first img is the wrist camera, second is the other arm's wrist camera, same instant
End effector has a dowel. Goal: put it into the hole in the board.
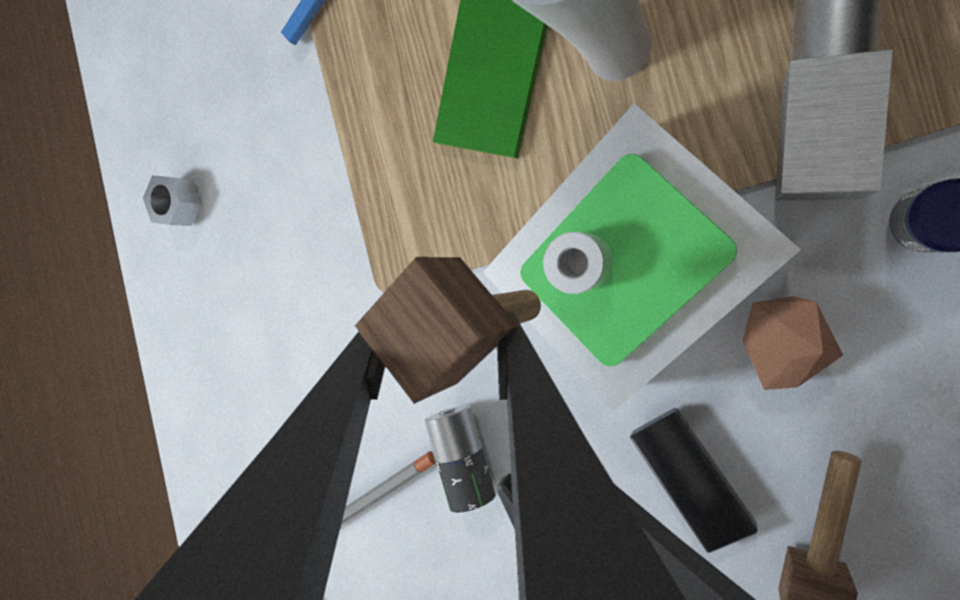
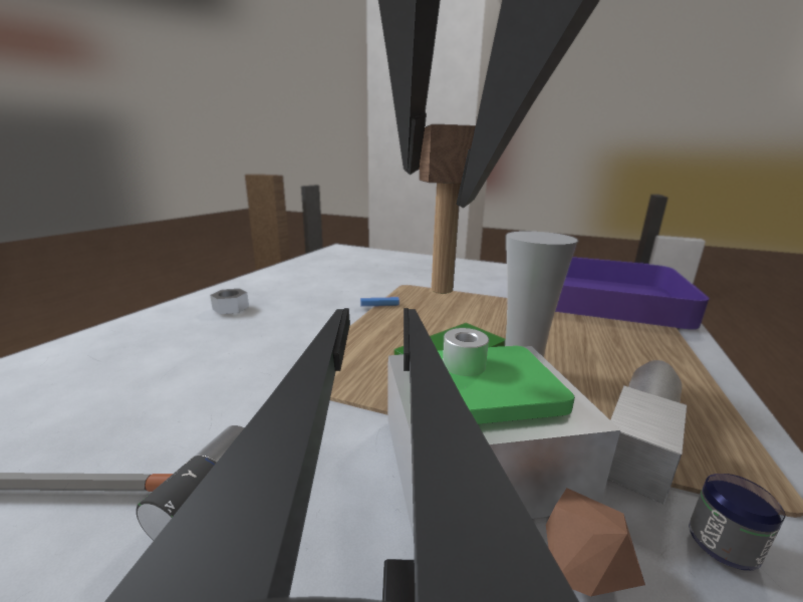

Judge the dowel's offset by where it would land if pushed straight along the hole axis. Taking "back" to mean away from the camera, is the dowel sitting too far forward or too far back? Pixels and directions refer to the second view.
too far forward
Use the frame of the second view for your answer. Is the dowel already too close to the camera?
Yes
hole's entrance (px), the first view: (572, 263)
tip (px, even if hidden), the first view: (526, 305)
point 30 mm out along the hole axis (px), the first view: (548, 264)
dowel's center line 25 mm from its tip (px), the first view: (497, 312)
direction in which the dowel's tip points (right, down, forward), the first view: [0.41, -0.07, 0.91]
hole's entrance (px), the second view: (466, 337)
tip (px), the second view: (442, 290)
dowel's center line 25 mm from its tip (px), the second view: (445, 238)
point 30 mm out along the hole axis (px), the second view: (471, 281)
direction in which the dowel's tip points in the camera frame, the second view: [-0.02, 0.94, 0.34]
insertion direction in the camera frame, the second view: [-0.02, 0.94, 0.35]
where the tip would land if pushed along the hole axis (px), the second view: (439, 341)
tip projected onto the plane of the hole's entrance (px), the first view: (550, 298)
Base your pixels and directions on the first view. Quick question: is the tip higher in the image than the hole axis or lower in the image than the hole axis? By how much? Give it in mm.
lower, 11.6 mm
